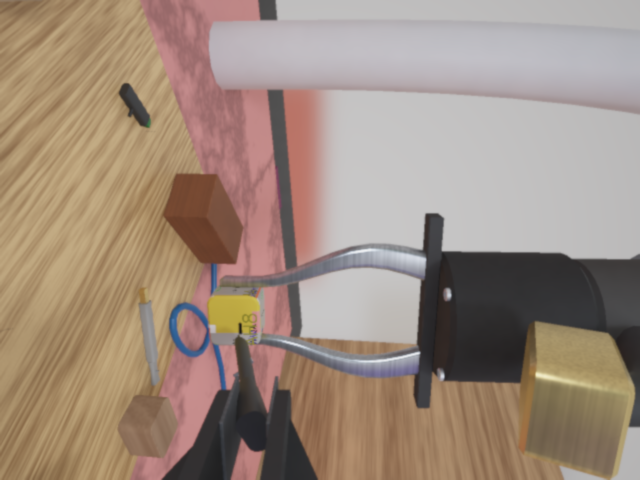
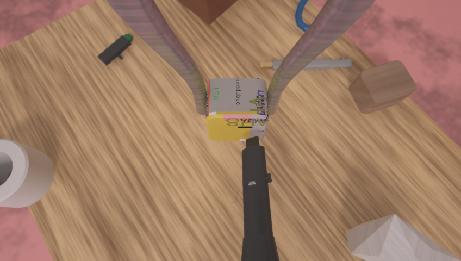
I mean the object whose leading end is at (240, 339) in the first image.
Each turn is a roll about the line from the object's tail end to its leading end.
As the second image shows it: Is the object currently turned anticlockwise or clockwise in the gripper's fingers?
anticlockwise
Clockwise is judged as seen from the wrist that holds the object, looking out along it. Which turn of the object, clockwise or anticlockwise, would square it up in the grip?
clockwise
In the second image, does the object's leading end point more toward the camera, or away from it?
away
